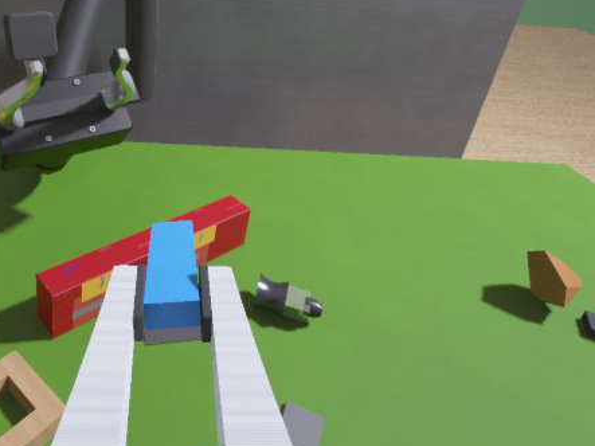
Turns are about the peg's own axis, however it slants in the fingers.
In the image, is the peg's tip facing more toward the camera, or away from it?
Away
